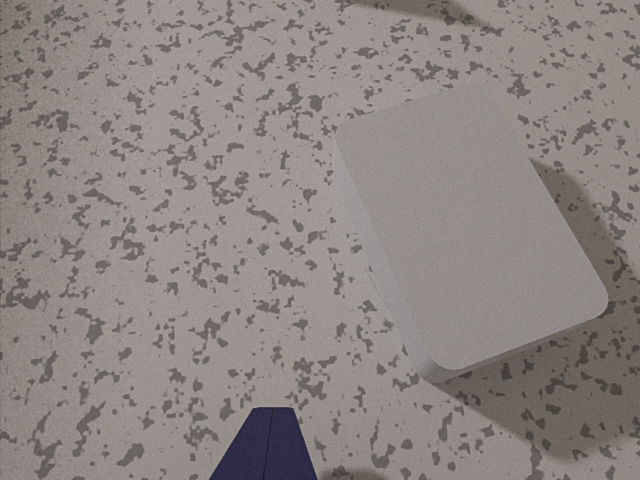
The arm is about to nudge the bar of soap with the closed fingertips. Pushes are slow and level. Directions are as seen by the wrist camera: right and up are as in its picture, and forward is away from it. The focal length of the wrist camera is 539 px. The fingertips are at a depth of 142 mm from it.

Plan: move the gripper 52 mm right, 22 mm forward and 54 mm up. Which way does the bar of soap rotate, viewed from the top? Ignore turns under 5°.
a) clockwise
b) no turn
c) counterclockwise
b

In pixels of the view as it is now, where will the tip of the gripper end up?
[451, 216]

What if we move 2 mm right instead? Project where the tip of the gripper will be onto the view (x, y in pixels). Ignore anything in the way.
[282, 416]

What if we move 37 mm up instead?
[274, 276]

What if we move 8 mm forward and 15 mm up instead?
[276, 352]
